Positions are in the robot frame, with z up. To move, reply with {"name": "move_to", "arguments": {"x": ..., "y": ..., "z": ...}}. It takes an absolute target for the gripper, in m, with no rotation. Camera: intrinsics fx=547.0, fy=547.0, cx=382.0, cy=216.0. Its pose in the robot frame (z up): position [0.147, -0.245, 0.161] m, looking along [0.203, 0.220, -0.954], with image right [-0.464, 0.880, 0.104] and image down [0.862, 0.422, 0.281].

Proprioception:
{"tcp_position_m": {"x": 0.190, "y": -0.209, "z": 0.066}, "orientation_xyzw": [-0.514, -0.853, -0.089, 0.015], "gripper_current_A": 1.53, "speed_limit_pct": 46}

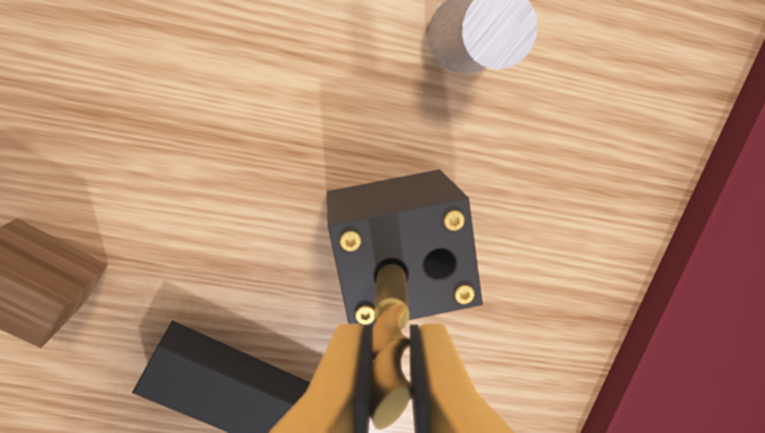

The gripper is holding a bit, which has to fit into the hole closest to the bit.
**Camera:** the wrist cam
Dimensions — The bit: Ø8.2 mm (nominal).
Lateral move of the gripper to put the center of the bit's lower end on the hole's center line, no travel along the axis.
{"name": "move_to", "arguments": {"x": 0.190, "y": -0.209, "z": 0.066}}
